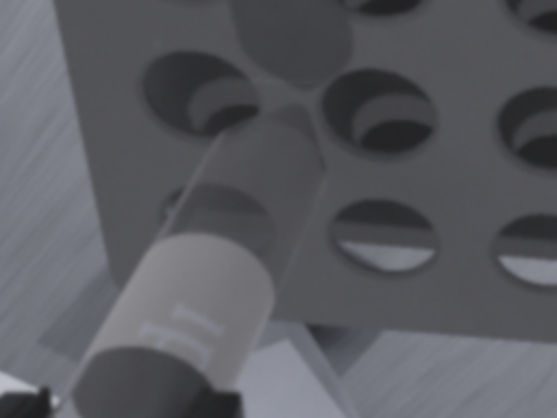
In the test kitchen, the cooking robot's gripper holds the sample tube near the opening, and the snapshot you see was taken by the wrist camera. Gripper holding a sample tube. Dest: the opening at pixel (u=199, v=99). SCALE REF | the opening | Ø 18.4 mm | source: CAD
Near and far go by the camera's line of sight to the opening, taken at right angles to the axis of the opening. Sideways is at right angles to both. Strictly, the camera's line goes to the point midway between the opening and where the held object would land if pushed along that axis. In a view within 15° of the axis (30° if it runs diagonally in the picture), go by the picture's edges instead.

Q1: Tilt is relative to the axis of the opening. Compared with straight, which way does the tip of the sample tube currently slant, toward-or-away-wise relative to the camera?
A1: Away from the camera
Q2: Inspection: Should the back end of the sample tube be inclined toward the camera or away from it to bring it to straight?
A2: The back end should be inclined 7° away from the camera.
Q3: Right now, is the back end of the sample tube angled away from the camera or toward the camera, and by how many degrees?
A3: Toward the camera, 7 degrees
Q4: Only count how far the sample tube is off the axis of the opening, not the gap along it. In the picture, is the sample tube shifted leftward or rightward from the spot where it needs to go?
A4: It's shifted rightward.
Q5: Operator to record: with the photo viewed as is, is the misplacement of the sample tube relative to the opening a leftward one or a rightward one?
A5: Rightward
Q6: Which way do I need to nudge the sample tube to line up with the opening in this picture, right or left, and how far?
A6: Left, 14.4 mm
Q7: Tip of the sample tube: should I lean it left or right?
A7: Left.
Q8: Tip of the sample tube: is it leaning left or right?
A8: Right.
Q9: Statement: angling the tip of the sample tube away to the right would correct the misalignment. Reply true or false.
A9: false
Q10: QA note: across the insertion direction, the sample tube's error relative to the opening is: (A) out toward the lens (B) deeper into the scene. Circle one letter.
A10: A
